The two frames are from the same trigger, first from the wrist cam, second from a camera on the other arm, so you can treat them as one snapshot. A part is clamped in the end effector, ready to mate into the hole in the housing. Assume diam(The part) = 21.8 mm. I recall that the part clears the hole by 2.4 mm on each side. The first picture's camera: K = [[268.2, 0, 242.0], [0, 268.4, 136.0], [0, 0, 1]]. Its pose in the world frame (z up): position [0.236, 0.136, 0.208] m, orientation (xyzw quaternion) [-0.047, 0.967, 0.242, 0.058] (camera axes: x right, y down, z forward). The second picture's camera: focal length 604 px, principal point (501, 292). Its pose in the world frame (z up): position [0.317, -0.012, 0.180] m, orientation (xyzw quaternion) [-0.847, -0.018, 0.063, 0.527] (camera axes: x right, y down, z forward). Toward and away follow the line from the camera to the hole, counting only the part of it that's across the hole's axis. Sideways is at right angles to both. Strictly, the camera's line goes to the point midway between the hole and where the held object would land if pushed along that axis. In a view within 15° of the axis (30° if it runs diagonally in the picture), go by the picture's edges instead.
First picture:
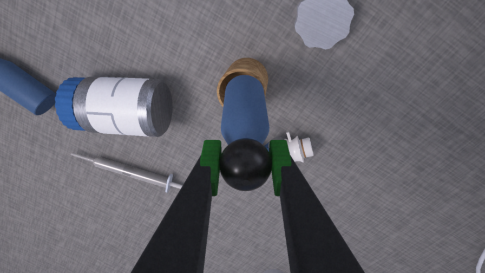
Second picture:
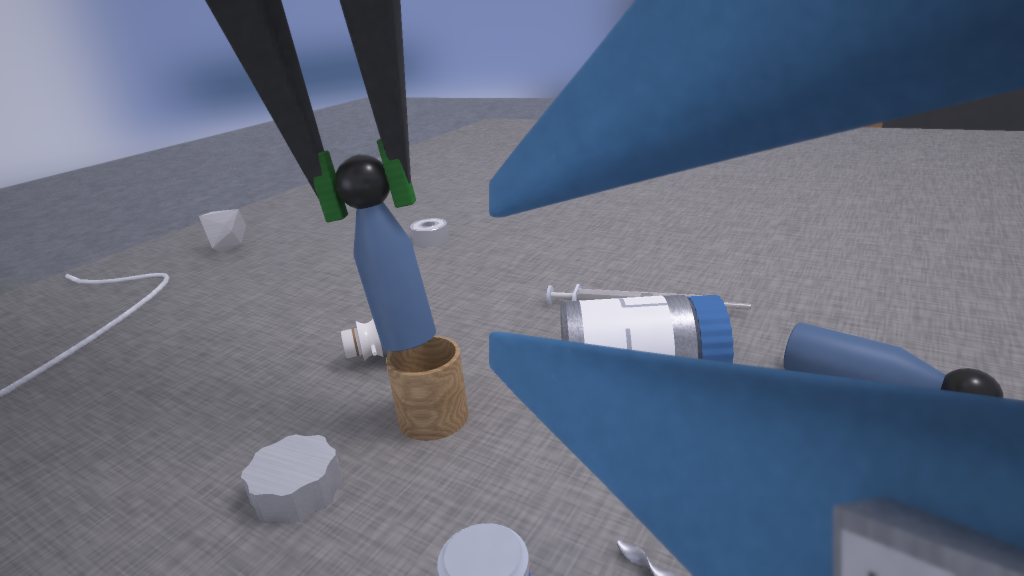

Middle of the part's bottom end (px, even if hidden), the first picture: (244, 93)
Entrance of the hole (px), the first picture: (240, 93)
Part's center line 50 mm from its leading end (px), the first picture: (245, 145)
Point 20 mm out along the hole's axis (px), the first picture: (235, 105)
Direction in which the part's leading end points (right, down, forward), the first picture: [0.00, -0.56, 0.83]
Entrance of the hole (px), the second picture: (422, 353)
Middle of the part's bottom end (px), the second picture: (409, 339)
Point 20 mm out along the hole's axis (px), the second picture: (415, 309)
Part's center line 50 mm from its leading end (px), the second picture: (372, 215)
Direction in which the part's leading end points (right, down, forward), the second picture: [0.21, 0.92, 0.32]
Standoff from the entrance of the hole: 9.2 mm
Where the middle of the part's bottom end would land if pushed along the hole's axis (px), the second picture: (412, 359)
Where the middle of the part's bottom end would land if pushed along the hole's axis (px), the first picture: (246, 88)
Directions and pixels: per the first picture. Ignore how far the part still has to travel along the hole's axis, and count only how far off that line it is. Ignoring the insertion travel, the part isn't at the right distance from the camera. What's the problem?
It's too close to the camera.
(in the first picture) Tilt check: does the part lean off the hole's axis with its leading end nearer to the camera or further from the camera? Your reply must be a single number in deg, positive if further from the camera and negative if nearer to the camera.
-3
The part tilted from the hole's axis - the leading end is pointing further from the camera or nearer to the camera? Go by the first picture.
Nearer
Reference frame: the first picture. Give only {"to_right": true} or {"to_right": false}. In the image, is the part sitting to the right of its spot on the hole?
{"to_right": true}
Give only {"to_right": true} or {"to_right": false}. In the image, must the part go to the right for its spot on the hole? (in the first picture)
{"to_right": false}
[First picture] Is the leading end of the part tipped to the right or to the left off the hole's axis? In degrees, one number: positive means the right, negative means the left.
-9
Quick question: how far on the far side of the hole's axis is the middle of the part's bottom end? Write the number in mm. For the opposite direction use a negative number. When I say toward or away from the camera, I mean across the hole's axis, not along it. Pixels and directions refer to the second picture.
-2.6
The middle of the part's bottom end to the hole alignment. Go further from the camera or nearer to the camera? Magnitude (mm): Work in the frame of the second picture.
Further, 2.6 mm
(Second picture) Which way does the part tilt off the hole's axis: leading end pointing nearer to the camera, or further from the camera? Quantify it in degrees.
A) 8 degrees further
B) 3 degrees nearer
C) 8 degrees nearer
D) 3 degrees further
C
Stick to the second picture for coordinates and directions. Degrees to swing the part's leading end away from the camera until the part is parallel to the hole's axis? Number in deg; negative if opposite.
+8
